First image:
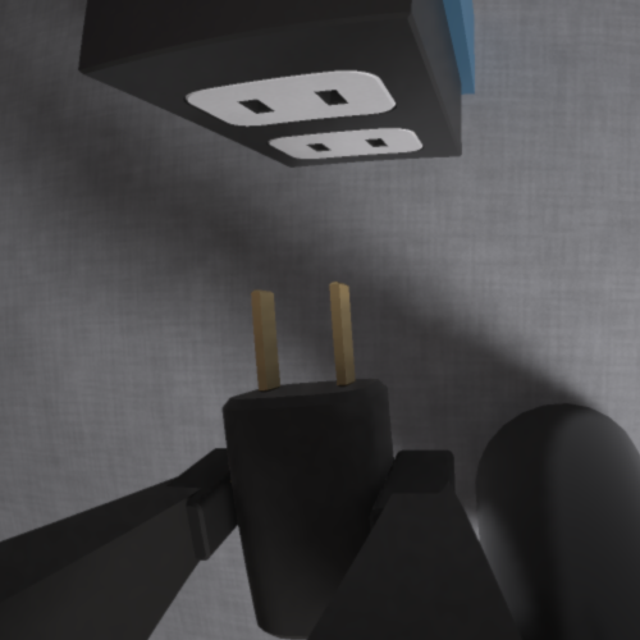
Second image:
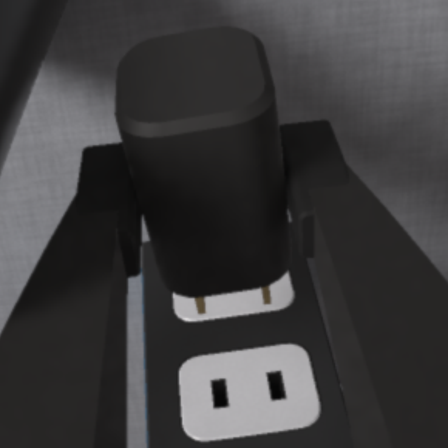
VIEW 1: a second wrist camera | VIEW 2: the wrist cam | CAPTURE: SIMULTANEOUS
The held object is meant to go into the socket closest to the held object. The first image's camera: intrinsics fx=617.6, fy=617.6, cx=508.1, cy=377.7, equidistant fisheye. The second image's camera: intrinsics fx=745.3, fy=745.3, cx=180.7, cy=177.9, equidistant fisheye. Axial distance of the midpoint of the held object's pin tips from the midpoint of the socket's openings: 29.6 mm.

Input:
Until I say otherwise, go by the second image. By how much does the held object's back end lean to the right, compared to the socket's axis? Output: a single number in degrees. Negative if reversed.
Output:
-2.6

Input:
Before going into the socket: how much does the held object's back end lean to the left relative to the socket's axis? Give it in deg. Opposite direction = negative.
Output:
+2.6

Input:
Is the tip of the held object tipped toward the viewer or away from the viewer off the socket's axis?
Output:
away

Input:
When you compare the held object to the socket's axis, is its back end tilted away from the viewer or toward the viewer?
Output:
toward

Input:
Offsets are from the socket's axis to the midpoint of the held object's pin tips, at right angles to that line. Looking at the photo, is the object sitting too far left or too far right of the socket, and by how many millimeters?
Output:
Too far left, 1.0 mm

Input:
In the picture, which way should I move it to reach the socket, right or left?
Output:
right
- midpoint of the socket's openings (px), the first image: (293, 102)
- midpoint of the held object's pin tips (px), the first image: (300, 286)
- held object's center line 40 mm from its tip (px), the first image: (325, 537)
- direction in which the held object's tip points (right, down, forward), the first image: [-0.07, -0.99, -0.09]
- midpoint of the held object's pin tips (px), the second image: (233, 298)
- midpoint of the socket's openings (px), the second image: (248, 389)
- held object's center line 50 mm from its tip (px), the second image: (193, 85)
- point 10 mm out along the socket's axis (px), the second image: (245, 361)
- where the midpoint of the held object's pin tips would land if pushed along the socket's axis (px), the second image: (243, 390)
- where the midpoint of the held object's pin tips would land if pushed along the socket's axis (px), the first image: (299, 101)
